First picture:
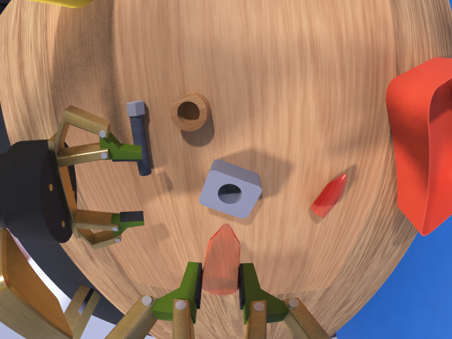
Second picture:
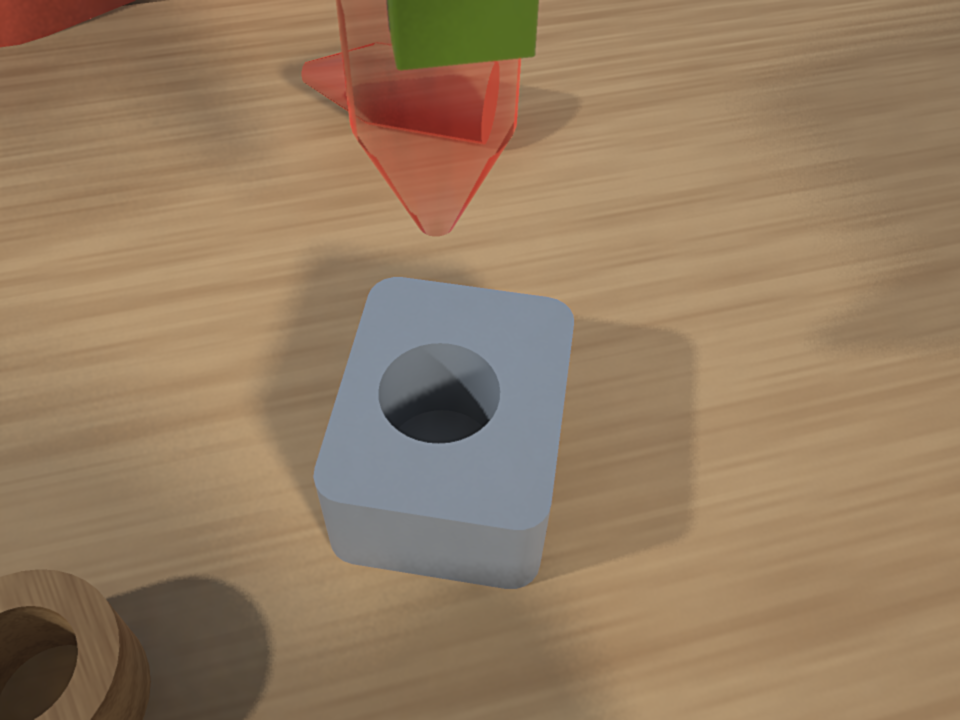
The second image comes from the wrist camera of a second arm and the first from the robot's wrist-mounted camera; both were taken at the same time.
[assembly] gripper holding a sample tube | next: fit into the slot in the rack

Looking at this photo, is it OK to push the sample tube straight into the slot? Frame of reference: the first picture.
Yes. It's lined up and straight, so guide it straight in.
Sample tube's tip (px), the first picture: (226, 225)
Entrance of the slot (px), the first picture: (229, 194)
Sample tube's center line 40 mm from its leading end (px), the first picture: (220, 278)
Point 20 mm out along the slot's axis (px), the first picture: (228, 209)
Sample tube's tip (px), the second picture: (436, 223)
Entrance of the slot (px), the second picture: (439, 391)
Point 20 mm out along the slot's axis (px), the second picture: (437, 312)
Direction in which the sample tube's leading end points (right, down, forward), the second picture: [-0.02, 0.60, 0.80]
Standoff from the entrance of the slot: 37.4 mm
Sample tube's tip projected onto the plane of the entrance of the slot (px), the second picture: (440, 389)
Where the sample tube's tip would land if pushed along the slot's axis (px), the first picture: (230, 194)
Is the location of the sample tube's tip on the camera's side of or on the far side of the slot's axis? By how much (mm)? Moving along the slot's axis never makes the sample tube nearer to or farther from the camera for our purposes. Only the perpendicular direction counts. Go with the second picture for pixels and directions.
Far side, 0.3 mm
